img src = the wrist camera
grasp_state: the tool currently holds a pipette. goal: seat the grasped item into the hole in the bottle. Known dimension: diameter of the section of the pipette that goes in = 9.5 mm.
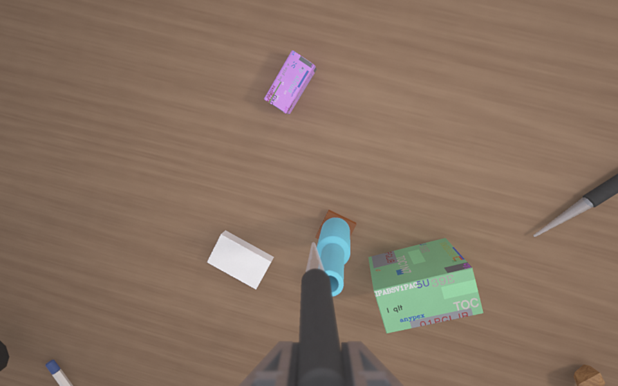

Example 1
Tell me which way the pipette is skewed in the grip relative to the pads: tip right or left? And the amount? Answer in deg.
Left, 1 degree
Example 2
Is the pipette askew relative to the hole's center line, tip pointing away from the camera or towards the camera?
Away
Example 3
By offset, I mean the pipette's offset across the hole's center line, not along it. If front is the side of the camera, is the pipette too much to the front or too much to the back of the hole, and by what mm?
Too much to the front, 23.5 mm.
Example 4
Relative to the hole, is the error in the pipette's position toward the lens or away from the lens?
Toward the lens
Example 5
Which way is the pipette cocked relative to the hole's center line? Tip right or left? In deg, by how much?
Left, 7 degrees
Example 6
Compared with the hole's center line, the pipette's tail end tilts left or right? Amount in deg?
Right, 7 degrees
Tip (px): (313, 243)
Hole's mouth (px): (329, 284)
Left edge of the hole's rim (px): (319, 282)
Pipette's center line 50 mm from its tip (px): (315, 284)
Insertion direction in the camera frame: [0.11, -0.20, 0.97]
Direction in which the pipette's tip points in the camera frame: [-0.01, -0.19, 0.98]
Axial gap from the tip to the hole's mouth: 4.7 mm
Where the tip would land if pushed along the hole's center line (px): (314, 241)
